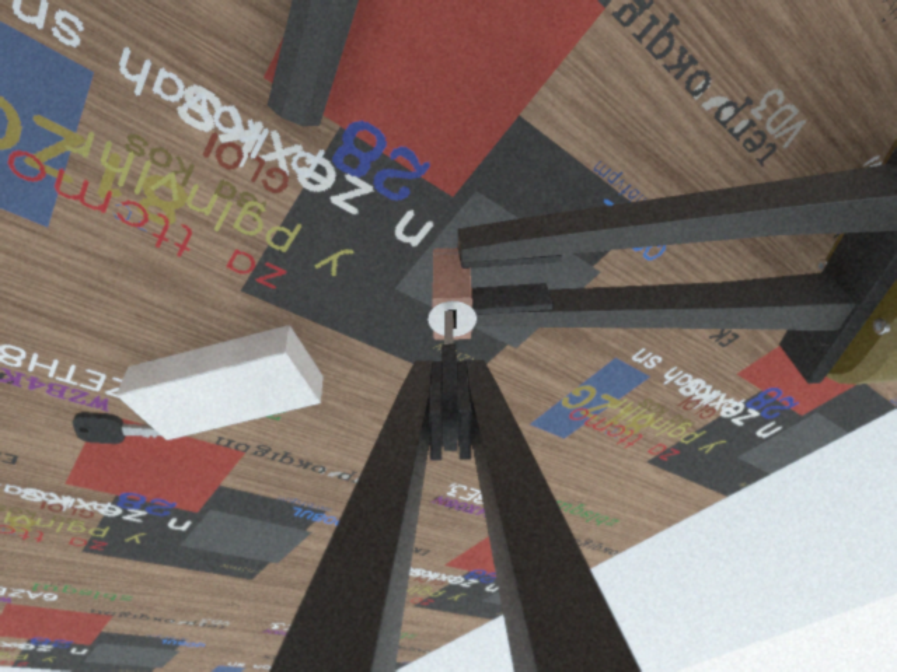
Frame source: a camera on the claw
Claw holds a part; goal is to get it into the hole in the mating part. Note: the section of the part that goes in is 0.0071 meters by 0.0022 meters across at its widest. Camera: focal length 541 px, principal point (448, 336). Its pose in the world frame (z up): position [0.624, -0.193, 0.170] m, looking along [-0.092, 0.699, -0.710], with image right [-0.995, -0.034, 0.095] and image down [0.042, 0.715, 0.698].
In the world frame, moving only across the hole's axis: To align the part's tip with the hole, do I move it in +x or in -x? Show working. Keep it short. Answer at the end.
Move right ≈ 1.0 mm, along [-1.00, -0.05, 0.08]
Move away from the camera ≈ 3.9 mm, along [-0.05, 1.00, 0.00]
x: 1.0 × -1.0 + 3.9 × -0.05 = -1.2 mm
Answer: -x

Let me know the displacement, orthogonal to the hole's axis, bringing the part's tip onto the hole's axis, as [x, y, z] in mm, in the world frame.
[-1.2, 3.9, 0.1]

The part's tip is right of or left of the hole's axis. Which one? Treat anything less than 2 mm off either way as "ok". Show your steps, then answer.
Leading end at (448, 313), hole at (452, 319)
Gap along the axis ≈ 2.0 mm
Pushed straight in, it lands at (448, 308)
Its miss has a component of 3.7 px left
Scale that way ≈ 3.7 px/mm
Offset = 3.7 / 3.7 = 1.0 mm
Answer: ok

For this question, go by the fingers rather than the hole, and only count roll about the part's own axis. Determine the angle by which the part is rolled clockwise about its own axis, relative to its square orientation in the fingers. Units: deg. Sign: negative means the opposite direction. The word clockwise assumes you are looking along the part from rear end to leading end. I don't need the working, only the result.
0

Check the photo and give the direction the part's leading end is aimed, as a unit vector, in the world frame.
[-0.08, 0.00, -1.00]

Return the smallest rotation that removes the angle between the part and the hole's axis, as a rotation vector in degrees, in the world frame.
[0, 0, 0]

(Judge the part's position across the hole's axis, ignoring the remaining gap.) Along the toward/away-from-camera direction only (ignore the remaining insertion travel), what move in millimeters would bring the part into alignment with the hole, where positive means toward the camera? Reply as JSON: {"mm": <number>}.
{"mm": -3.9}

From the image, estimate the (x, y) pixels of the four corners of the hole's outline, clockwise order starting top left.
(447, 309), (457, 309), (457, 329), (447, 329)

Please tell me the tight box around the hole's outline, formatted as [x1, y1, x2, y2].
[447, 309, 457, 329]

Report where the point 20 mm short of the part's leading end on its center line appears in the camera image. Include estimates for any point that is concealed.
(449, 370)

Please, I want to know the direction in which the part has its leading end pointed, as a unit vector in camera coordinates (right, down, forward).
[-0.01, -0.70, 0.71]

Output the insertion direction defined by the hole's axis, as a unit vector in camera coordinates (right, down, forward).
[-0.01, -0.70, 0.71]

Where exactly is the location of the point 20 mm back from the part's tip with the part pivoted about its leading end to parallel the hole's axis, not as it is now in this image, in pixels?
(449, 370)
